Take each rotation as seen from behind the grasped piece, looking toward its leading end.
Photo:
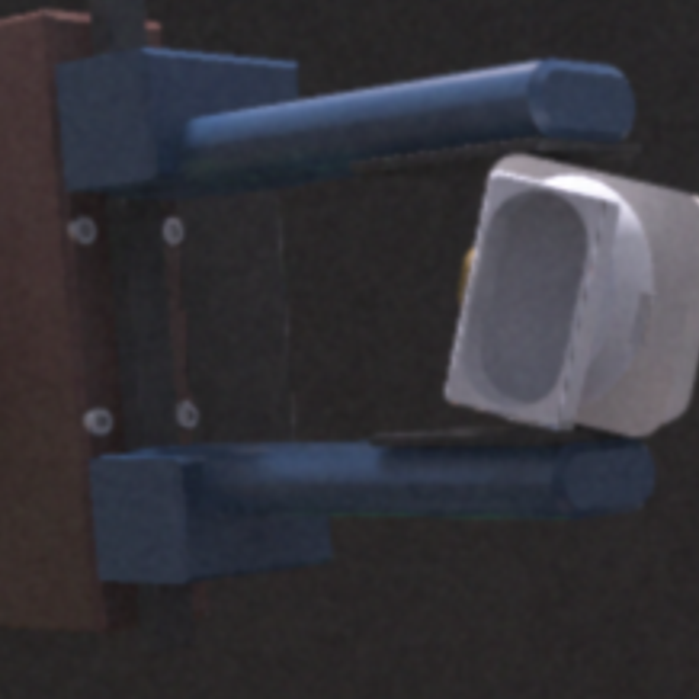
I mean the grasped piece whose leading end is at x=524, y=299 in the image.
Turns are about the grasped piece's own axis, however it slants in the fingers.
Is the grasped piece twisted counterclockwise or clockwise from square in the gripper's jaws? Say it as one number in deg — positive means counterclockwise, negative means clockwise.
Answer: 16
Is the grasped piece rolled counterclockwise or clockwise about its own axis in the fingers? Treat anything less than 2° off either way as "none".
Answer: counterclockwise
